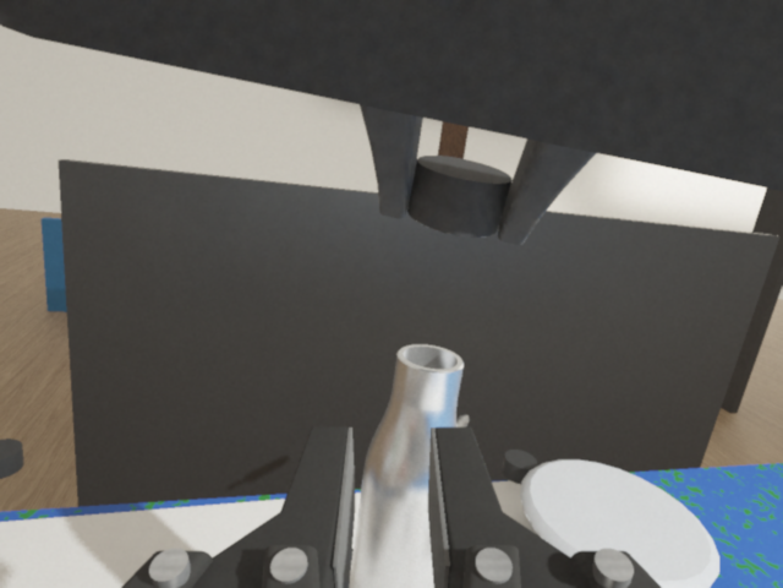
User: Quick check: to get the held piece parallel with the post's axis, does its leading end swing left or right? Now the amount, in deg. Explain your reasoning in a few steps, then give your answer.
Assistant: Leading end at (452, 219)
10 mm back along its center line: (461, 181)
If it were straight, that would be at (458, 179)
The difference has a component of 3.0 px right
At about 4.11 px/mm, that's 3.0 / 4.11 = 0.7 mm
Its top leans asin(0.7 / 10) = 4° that way, so its leading end points left
Final answer: Right, 4°

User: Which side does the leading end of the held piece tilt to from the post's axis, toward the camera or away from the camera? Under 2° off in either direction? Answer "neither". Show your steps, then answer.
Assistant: If it were straight, the held piece would be seen about 83° from end-on
It's seen about 73° from end-on
Its top leans 83 - 73 = 10° toward the camera, so its leading end points away from the camera
Final answer: Away

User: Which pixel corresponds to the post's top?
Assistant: (430, 357)

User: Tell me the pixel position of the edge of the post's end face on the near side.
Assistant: (428, 370)

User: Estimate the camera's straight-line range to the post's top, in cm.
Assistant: 13.9 cm

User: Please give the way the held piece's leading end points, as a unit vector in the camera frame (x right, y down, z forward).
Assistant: [-0.17, 0.88, 0.45]

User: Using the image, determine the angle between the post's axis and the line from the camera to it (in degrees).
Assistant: 68°

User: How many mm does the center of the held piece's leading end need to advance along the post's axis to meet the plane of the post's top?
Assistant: 38.5 mm

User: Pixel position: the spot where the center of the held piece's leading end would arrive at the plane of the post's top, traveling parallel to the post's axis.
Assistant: (429, 360)
